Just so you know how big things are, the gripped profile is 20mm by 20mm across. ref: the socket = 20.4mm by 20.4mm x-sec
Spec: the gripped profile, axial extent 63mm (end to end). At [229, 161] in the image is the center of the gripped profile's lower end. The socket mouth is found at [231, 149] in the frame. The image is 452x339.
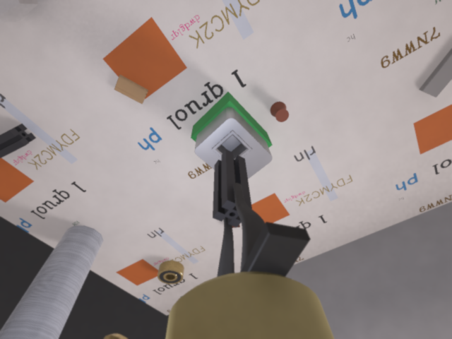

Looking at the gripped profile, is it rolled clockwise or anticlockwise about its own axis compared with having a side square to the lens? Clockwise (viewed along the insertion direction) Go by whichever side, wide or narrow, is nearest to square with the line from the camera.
clockwise
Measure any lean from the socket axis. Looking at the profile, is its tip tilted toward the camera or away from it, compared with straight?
toward
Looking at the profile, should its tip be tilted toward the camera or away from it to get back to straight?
away
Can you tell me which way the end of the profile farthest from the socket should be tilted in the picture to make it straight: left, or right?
Right
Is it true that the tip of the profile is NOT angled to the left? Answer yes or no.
yes
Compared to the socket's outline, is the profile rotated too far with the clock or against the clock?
against
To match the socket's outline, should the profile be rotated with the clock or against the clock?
with
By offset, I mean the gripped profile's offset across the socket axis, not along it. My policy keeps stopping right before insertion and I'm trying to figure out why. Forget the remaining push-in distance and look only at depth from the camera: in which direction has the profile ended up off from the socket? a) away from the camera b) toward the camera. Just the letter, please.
a
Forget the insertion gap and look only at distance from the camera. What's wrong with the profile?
Too far from the camera.
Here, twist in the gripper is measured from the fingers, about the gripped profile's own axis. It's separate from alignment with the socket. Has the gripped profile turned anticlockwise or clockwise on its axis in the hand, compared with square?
clockwise
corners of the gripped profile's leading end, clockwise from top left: [225, 148], [245, 158], [233, 173], [214, 165]
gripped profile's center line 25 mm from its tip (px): [230, 179]
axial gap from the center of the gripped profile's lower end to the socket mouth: 19 mm
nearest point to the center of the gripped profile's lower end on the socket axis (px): [233, 159]
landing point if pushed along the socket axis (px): [228, 151]
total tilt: 4°
